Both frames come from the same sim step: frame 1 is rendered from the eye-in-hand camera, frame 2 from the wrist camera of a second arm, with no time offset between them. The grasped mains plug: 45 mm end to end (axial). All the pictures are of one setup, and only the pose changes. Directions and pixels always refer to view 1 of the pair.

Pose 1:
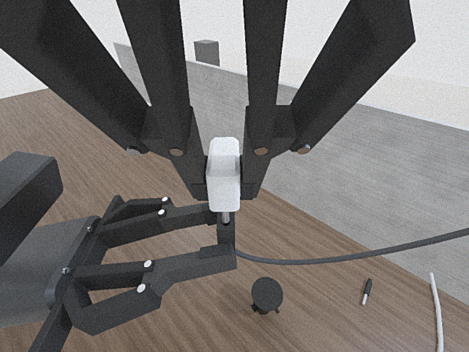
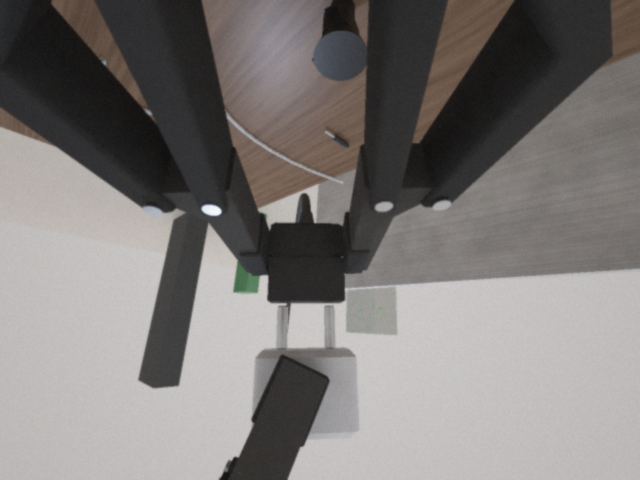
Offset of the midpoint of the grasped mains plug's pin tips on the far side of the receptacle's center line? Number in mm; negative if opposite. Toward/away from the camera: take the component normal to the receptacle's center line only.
0.0
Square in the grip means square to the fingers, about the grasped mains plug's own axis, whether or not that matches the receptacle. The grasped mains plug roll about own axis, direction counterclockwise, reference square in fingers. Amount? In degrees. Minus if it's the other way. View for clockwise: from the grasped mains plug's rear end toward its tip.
0
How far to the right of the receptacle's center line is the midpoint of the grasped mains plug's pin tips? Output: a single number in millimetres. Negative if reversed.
0.0
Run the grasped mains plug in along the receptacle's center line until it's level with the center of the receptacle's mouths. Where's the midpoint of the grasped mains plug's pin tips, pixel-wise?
[226, 211]

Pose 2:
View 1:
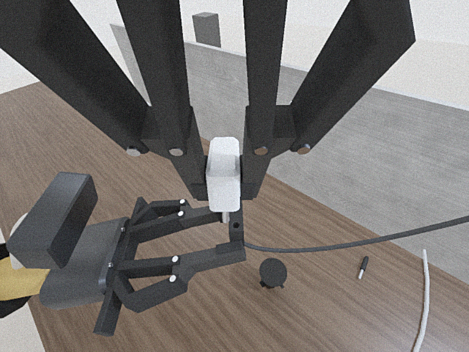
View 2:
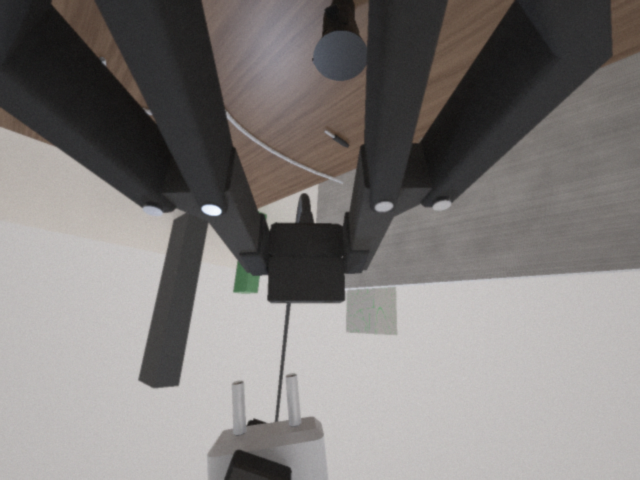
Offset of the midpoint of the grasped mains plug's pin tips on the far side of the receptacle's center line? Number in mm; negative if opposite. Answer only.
-14.5
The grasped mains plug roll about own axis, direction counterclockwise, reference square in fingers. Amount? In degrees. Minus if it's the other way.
0
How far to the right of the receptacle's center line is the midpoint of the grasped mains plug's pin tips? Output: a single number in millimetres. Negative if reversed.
-6.7
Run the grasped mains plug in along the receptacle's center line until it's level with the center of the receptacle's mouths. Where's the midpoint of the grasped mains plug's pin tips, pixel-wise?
[228, 231]

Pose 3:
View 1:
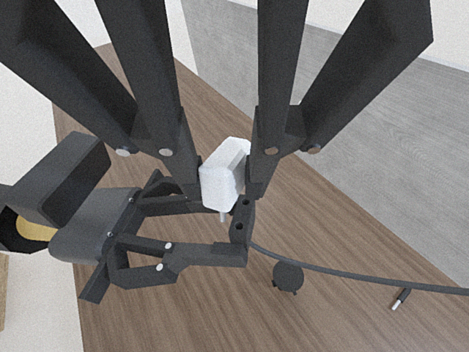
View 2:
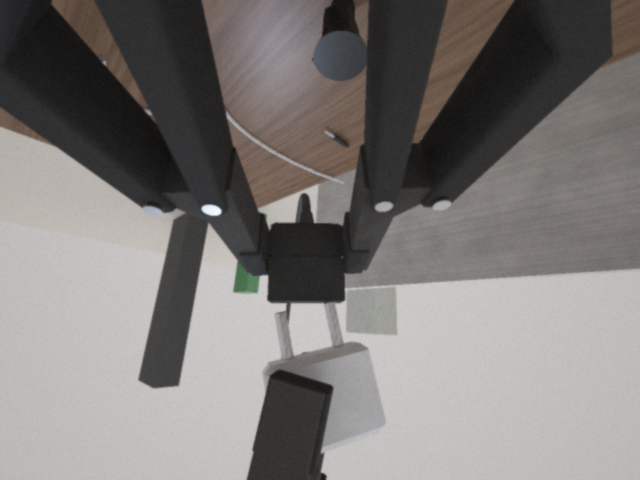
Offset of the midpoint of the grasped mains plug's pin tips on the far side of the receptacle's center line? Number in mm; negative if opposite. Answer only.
2.7
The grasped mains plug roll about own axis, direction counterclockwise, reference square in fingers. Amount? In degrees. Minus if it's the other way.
-23
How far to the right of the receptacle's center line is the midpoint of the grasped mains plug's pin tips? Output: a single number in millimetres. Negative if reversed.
-8.7
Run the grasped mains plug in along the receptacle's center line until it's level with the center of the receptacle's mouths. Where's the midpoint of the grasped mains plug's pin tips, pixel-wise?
[229, 211]

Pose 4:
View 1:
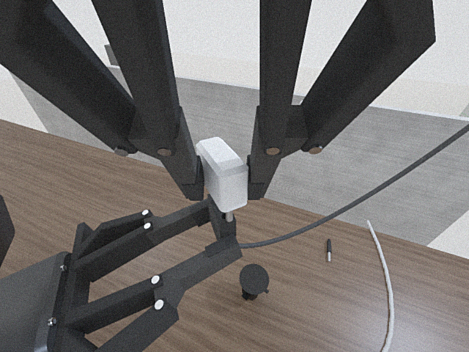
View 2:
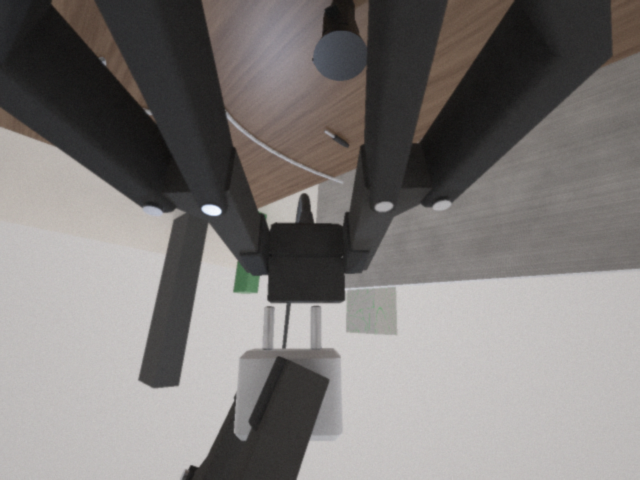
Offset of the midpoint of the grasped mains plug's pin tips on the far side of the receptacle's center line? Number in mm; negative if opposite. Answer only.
-5.3
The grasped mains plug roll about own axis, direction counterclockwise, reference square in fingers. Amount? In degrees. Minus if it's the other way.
26
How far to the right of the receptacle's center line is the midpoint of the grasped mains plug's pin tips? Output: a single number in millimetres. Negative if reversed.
1.5
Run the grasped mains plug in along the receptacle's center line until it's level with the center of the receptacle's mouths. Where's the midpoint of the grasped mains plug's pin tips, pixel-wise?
[223, 211]

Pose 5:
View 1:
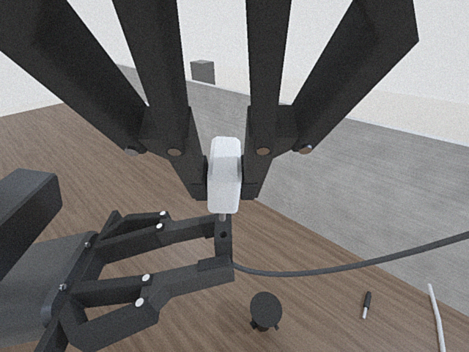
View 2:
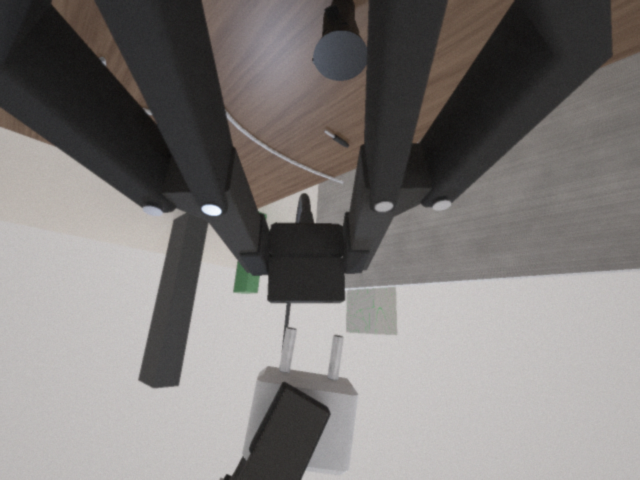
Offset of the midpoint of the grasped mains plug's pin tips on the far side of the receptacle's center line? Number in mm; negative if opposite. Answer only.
3.7
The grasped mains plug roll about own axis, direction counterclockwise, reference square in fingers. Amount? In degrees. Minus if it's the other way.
0
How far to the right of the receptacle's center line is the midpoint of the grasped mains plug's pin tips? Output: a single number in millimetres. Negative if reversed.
0.2
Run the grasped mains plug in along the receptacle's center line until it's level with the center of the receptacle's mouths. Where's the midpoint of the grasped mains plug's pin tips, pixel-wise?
[223, 219]

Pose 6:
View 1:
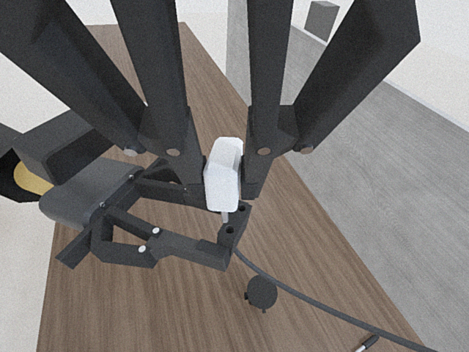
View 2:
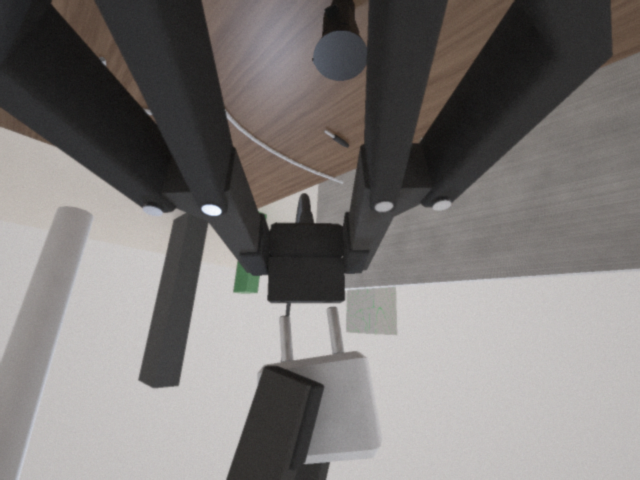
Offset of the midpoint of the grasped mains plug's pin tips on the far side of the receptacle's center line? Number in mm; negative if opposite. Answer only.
2.7
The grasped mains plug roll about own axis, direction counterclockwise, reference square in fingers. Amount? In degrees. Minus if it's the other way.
-7
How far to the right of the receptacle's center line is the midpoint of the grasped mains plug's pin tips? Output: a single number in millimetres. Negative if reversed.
-6.8
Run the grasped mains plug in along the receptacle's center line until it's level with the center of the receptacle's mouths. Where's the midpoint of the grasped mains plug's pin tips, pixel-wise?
[226, 213]
